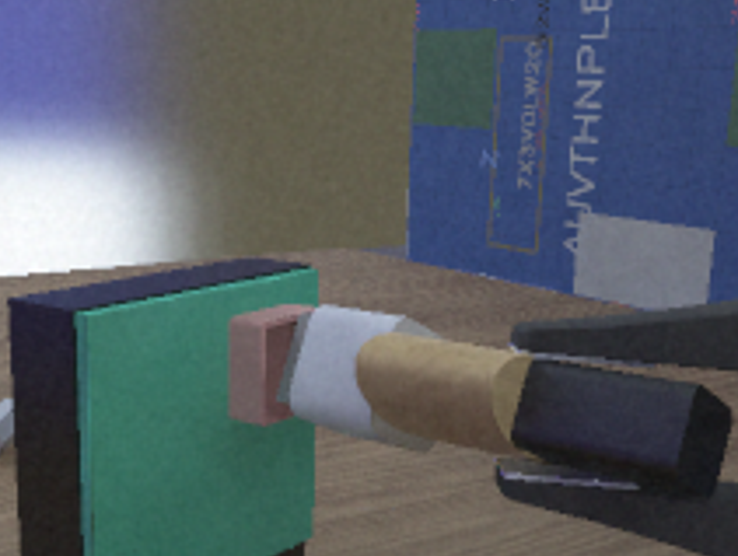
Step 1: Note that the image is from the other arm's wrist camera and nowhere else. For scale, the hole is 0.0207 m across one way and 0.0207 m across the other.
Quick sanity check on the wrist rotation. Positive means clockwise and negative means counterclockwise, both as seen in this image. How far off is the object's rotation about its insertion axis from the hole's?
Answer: 25°
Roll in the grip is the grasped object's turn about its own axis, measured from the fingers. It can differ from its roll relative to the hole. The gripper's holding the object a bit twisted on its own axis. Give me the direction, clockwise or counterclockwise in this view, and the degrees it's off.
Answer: Clockwise, 18°
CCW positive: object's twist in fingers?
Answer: -18°
